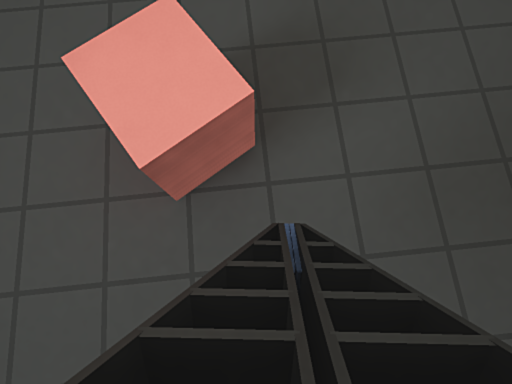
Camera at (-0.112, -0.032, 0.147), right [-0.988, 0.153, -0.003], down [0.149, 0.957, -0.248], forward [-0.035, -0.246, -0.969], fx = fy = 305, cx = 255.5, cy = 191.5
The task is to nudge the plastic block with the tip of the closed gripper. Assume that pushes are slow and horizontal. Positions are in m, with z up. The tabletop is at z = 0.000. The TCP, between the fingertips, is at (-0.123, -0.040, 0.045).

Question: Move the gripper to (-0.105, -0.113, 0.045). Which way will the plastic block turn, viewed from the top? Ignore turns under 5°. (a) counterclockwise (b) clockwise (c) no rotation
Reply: a

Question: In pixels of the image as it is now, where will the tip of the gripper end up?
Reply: (206, 61)

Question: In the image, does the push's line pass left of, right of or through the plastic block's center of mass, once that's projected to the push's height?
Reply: Right of it
